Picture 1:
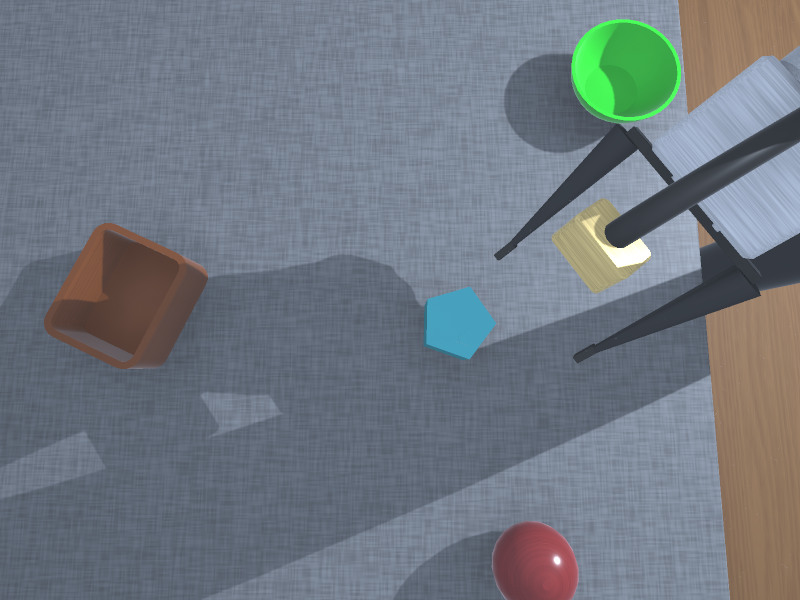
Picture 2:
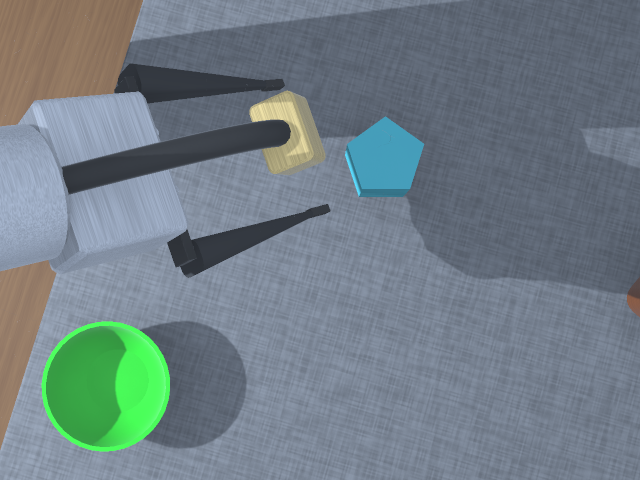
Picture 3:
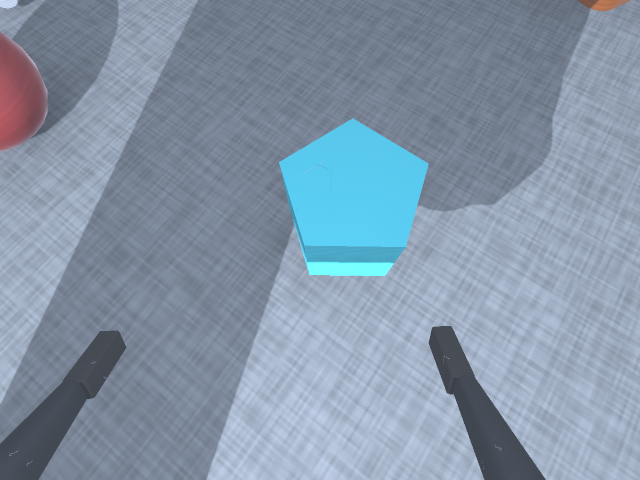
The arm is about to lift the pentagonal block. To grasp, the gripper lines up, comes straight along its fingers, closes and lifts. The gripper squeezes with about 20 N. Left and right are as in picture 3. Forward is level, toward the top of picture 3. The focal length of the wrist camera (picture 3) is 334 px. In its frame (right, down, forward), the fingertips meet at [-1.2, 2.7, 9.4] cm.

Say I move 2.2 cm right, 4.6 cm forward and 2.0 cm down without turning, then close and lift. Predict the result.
It's held firmly, and lifts cleanly.

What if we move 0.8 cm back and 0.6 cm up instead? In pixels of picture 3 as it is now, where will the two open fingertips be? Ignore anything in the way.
[104, 368] and [440, 364]

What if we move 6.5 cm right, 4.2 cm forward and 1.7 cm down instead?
[346, 224] and [579, 220]

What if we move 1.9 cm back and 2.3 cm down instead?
[152, 401] and [414, 398]

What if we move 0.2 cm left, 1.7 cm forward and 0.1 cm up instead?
[124, 279] and [416, 275]

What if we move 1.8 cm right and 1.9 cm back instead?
[179, 413] and [508, 409]

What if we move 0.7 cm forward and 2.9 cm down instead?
[172, 324] and [404, 321]

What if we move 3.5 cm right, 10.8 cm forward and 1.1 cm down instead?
[272, 72] and [477, 68]
